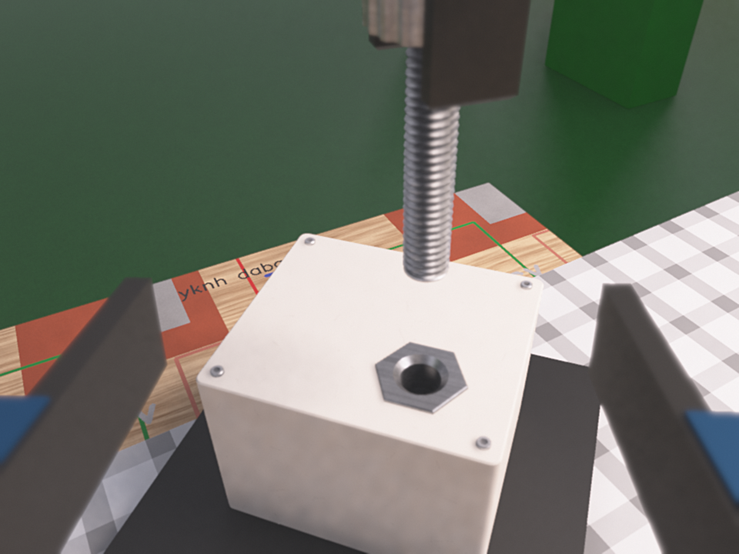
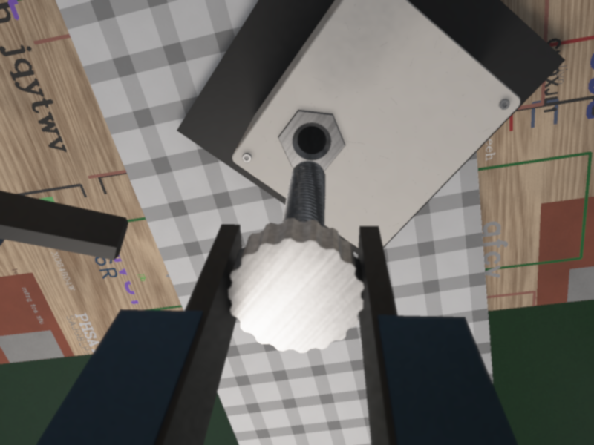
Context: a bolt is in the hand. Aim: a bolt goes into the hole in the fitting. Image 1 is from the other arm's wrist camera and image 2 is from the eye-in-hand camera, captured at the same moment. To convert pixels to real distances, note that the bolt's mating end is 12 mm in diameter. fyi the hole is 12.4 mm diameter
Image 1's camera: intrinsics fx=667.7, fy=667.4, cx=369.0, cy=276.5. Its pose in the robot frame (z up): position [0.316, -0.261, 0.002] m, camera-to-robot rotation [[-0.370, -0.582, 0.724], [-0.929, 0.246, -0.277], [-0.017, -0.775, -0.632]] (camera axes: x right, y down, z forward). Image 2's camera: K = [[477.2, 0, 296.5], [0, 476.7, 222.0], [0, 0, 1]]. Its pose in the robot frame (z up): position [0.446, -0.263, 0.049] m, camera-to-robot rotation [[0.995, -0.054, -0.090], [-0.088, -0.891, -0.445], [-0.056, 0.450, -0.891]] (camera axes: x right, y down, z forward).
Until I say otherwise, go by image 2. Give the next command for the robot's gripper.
It's lined up and straight, so push it straight in.
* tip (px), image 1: [425, 269]
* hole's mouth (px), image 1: [420, 374]
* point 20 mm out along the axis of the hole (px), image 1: [423, 324]
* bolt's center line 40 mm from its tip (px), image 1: [431, 126]
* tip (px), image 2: [308, 176]
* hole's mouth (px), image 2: [311, 141]
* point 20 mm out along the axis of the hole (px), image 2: [310, 157]
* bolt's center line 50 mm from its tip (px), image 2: [300, 247]
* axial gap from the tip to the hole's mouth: 0.0394 m
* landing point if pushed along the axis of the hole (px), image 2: [311, 141]
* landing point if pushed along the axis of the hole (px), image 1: [420, 374]
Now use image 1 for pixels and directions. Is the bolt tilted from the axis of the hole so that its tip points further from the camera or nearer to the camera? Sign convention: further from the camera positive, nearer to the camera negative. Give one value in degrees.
0
